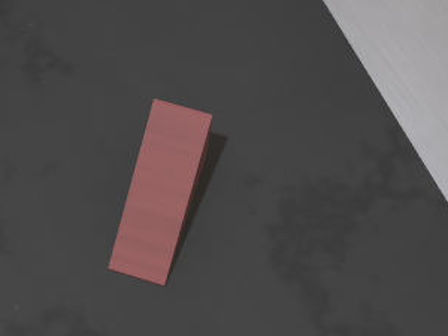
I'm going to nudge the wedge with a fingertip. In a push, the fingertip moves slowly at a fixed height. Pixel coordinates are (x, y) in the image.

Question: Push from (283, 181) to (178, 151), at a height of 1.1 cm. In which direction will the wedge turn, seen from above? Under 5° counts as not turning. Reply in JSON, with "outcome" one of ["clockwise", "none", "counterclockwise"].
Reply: {"outcome": "counterclockwise"}
